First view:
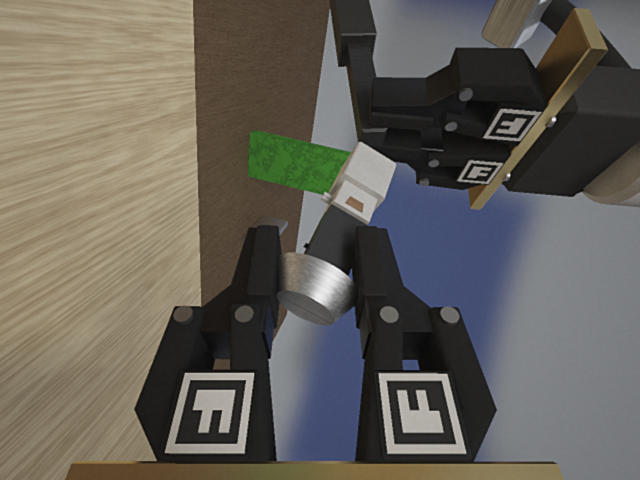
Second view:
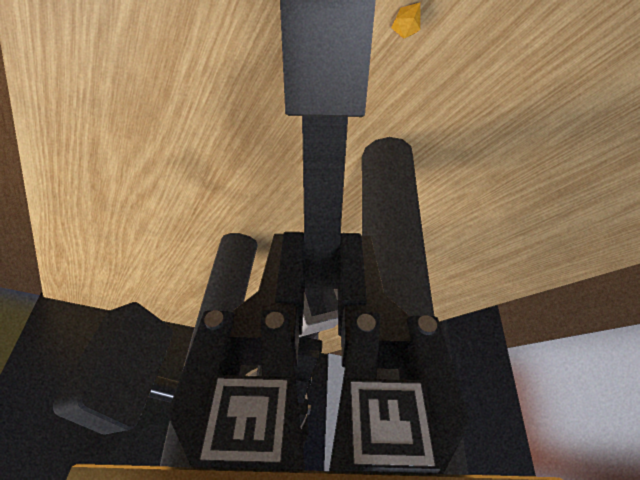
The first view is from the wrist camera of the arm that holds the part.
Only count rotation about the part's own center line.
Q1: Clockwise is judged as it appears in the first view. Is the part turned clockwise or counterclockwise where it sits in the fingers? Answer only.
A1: Clockwise
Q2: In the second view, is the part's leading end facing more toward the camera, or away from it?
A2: Toward
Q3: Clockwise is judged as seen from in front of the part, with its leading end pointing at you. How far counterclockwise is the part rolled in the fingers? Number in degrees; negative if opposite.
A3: +23
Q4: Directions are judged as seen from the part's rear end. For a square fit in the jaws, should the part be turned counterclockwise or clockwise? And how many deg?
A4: 23° counterclockwise
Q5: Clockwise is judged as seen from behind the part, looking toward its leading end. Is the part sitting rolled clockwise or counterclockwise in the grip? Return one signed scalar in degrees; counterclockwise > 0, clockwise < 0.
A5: -23
